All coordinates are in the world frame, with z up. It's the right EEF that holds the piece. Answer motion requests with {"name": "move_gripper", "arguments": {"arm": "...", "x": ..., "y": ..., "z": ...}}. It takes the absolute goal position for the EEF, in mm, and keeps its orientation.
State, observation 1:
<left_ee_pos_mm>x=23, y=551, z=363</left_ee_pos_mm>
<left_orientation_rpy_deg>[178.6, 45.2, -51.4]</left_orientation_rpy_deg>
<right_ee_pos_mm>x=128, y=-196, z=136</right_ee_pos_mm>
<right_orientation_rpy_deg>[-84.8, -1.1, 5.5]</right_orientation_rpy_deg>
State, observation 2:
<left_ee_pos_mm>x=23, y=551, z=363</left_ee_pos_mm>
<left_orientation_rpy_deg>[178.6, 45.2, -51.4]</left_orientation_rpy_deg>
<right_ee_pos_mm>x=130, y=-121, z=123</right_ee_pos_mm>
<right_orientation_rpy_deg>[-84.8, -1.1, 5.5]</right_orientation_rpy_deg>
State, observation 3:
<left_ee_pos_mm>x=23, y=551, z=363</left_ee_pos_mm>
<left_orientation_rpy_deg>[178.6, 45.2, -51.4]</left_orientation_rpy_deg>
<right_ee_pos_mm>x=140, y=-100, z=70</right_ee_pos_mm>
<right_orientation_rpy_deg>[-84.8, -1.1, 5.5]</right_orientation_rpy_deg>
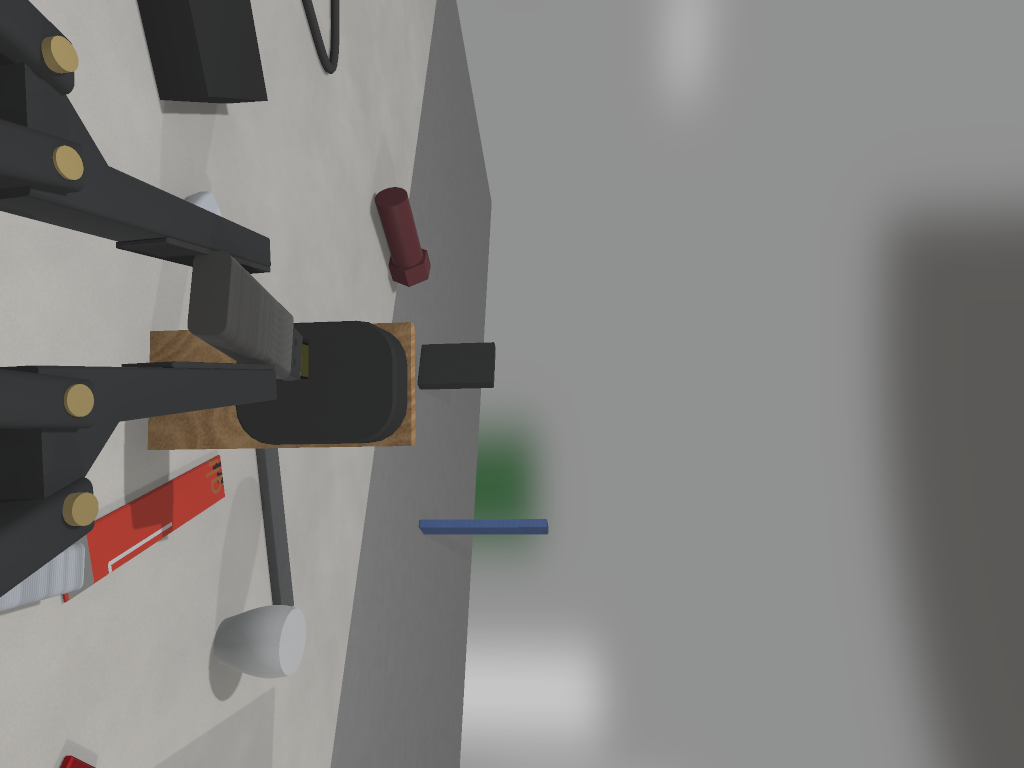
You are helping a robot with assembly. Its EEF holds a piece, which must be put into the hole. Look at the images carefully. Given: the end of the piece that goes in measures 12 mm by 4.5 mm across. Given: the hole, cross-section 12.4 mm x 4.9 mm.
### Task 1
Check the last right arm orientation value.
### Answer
[-84.8, -1.1, 5.5]

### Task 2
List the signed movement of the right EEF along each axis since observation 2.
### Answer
x=10, y=21, z=-53

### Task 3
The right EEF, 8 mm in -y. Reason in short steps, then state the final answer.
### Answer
Now at x=140, y=-100, z=70
Move by x=0, y=-8, z=0
x: 140 + 0 = 140
y: -100 - 8 = -108
z: 70 + 0 = 70
Final answer: {"name": "move_gripper", "arguments": {"arm": "right", "x": 140, "y": -108, "z": 70}}
